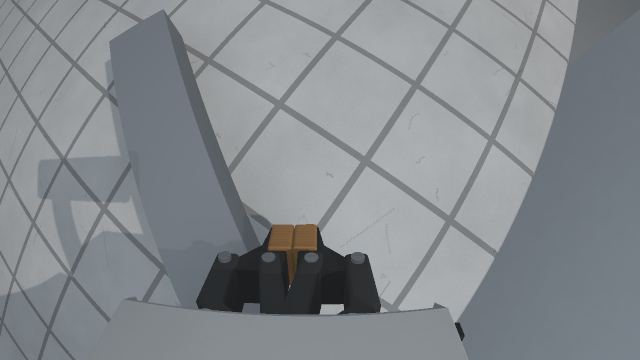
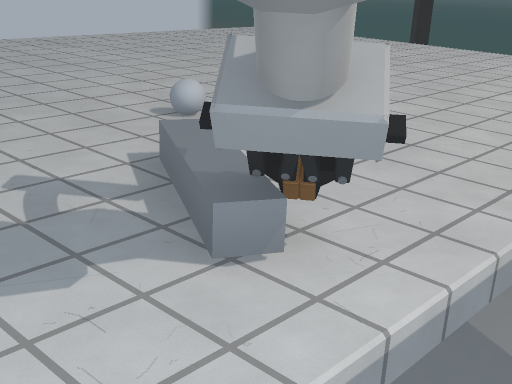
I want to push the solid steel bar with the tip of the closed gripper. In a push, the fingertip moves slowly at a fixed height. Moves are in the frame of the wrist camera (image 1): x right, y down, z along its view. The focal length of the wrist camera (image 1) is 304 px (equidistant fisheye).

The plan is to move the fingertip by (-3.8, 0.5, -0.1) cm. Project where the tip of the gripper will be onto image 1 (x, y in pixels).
(207, 252)

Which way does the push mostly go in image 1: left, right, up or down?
left

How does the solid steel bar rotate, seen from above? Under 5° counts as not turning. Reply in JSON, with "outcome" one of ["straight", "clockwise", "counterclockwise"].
{"outcome": "clockwise"}
